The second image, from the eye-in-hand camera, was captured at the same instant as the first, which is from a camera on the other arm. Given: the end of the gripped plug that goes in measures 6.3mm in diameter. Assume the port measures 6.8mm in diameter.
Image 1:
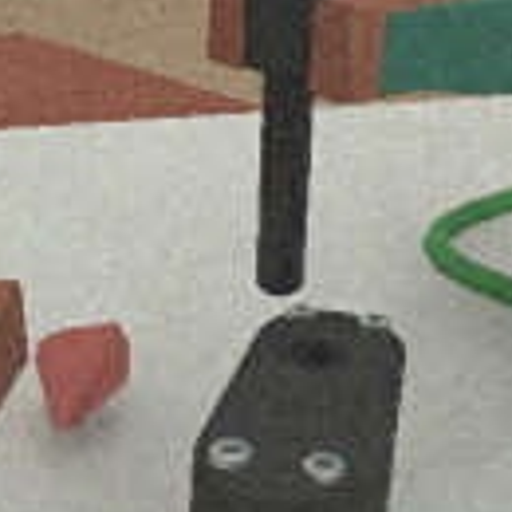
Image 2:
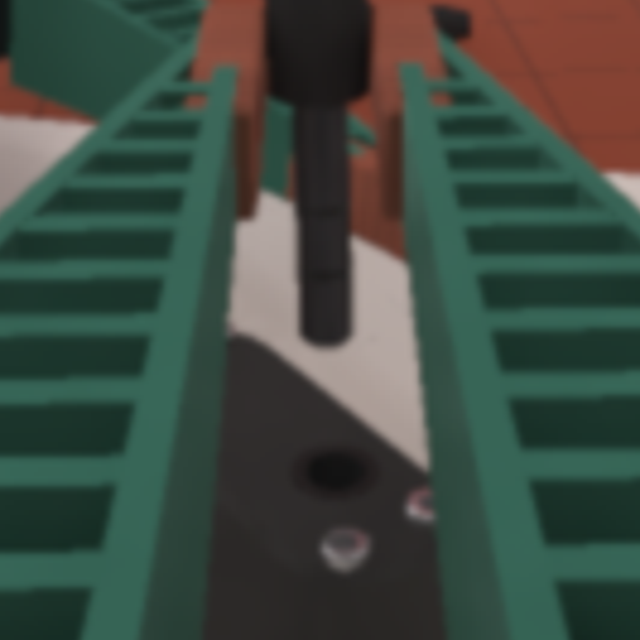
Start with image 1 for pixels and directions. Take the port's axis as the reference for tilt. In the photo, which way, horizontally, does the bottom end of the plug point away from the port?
Right

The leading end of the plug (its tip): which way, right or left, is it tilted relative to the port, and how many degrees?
Right, 2°

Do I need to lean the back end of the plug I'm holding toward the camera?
No.

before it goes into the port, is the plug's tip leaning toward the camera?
no

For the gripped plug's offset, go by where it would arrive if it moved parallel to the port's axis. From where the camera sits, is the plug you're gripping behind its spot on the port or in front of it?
In front

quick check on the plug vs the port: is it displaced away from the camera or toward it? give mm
toward the camera, 6.5 mm
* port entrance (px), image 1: x=312, y=353
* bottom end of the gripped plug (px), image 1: x=279, y=289
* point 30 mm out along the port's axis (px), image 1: x=331, y=144
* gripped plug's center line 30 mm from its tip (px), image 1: x=289, y=63
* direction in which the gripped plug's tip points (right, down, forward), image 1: [-0.07, 0.89, 0.44]
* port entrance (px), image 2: x=335, y=471
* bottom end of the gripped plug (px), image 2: x=327, y=340
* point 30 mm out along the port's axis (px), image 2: x=333, y=230
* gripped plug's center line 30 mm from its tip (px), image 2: x=319, y=90
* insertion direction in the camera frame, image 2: [0.01, 0.94, 0.34]
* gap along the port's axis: 11.8 mm
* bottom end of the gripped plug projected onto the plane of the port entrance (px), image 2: x=327, y=428
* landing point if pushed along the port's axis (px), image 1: x=273, y=370
